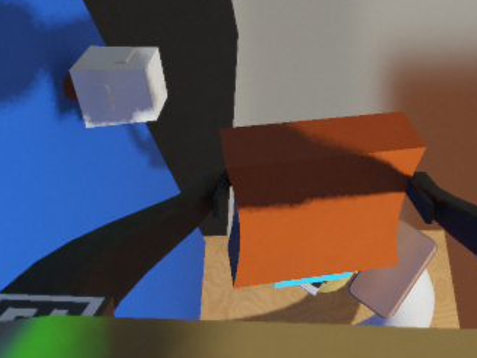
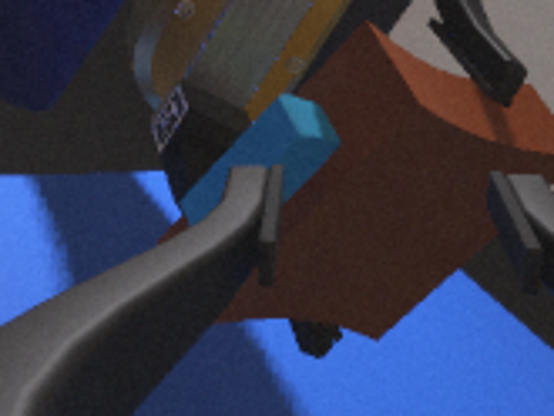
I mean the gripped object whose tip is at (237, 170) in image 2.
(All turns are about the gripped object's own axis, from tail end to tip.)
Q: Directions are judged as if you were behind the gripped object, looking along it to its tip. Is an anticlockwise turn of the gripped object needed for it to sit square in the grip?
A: No

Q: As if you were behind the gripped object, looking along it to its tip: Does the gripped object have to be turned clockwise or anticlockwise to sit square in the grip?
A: Clockwise

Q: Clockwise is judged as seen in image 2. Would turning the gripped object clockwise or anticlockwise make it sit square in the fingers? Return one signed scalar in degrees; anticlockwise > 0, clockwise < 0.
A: 12.2

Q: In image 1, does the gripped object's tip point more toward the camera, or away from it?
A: Away
